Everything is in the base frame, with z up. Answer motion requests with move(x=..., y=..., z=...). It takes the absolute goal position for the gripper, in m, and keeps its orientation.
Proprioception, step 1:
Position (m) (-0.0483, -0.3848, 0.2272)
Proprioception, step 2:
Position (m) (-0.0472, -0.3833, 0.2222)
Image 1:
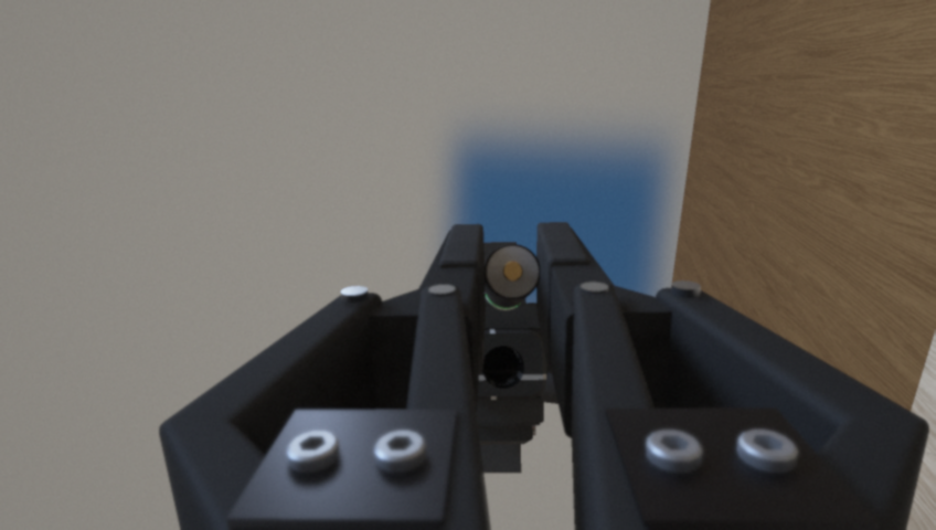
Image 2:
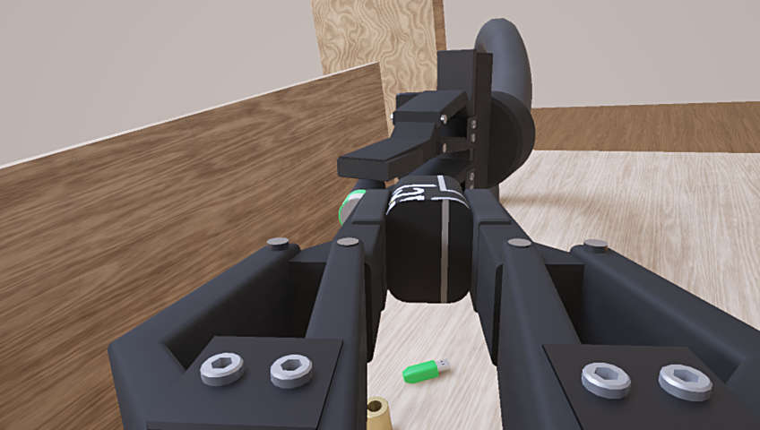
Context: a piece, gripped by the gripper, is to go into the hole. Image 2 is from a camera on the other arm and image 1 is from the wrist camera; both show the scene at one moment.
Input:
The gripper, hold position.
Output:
move(x=-0.0472, y=-0.3833, z=0.2222)
